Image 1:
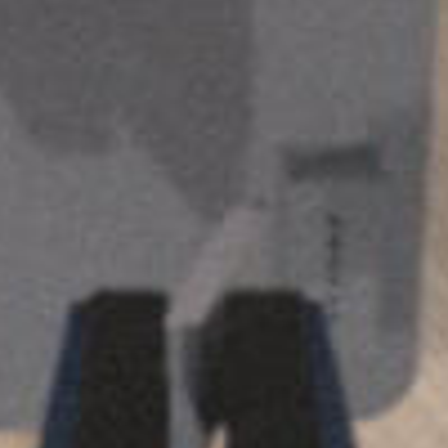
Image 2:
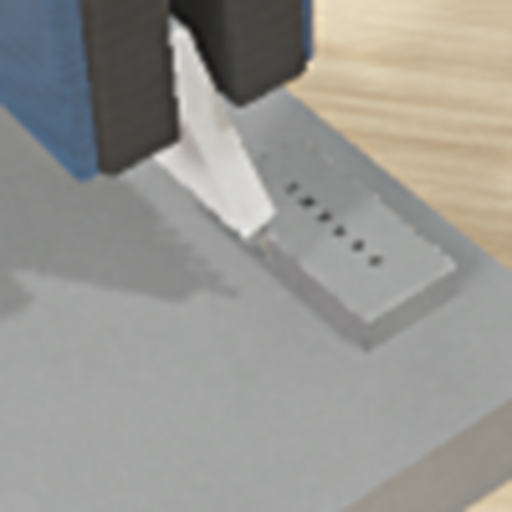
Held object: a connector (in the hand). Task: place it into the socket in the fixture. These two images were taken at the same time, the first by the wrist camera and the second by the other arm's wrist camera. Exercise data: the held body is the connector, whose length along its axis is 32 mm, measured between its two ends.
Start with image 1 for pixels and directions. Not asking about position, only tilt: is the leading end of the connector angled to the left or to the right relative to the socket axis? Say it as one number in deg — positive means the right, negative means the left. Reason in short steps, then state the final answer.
Leading end at (260, 251)
30 mm back along its center line: (188, 385)
If it were straight, that would be at (270, 405)
The difference has a component of 79.4 px to the left
At about 10.38 px/mm, that's 79.4 / 10.38 = 7.6 mm
Its back end leans asin(7.6 / 30) = 15° that way, so its leading end points to the right
So: 15
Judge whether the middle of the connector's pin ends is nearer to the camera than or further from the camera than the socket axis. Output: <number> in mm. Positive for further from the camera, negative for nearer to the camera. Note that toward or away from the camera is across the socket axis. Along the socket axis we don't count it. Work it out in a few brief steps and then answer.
Image 1: leading end at (260, 251), socket at (334, 271)
Image 2: leading end at (230, 223), socket at (331, 222)
Let g be the gap along the axis, d the offset away from image 1's camera, and s the offset to the right in image 1
s ≈ -8.1 mm
In image 1 it looks -3.4 mm out along the axis: 0.51 g + 0.86 d + 0.04 s = -3.4
In image 2 it looks 0.6 mm out along the axis: 0.72 g - 0.52 d + 0.46 s = 0.6
Solving: g = 2.4 mm, d = -5.0 mm
So: -5.0
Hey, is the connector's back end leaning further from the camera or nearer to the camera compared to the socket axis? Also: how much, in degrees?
5° nearer
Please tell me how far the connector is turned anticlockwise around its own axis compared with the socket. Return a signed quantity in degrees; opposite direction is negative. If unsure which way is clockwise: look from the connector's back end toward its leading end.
-2
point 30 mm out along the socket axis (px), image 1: (356, 424)
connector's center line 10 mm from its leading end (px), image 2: (196, 155)
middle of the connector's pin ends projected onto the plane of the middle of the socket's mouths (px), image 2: (231, 242)
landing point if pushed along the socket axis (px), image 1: (259, 241)
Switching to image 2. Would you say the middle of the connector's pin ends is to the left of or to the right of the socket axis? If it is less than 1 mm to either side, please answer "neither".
left
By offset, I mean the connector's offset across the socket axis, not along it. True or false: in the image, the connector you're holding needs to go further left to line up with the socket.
False
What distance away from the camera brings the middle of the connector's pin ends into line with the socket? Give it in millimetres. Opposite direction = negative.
1.5
